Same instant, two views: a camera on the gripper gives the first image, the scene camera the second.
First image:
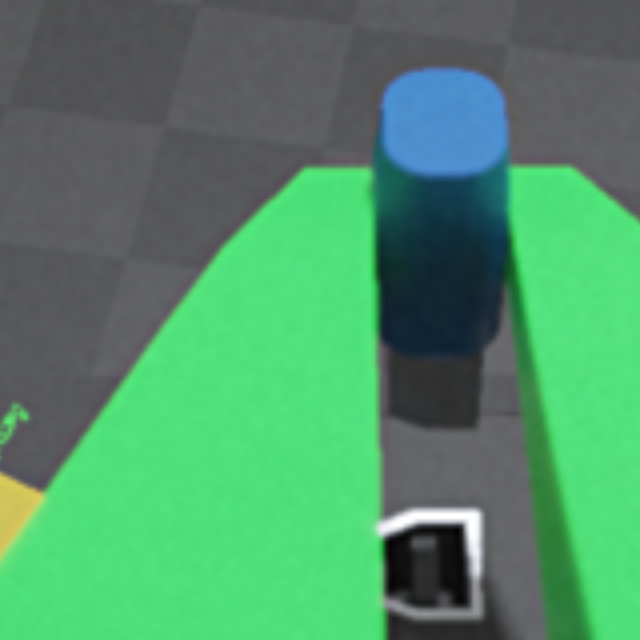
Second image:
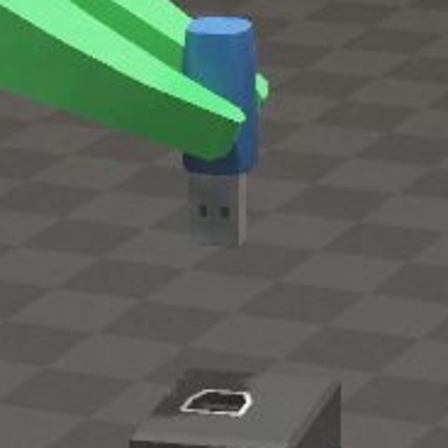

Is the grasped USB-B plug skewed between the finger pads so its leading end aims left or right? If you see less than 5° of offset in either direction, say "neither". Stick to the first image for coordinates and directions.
neither
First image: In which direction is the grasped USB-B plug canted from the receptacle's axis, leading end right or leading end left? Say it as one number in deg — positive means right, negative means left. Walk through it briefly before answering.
Leading end at [431, 388]
30 mm back along its center line: [442, 158]
If it were straight, that would be at [438, 165]
The difference has a component of 3.8 px right
At about 13.78 px/mm, that's 3.8 / 13.78 = 0.3 mm
Its tail end leans asin(0.3 / 30) = 1° that way, so its leading end points left
Answer: -1
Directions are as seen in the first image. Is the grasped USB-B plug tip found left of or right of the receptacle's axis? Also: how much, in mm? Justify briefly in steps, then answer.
Leading end at [431, 388], receptacle at [425, 564]
Gap along the axis ≈ 27.7 mm
Pushed straight in, it lands at [426, 552]
Its miss has a component of 0.5 px right
Scale that way ≈ 11.03 px/mm
Offset = 0.5 / 11.03 = 0.0 mm
Answer: 0.0 mm
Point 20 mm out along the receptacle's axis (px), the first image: [429, 450]
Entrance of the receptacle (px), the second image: [218, 402]
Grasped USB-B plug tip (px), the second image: [220, 238]
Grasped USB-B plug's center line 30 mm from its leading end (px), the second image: [218, 52]
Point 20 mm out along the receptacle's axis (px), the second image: [215, 284]
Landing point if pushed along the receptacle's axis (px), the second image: [225, 403]
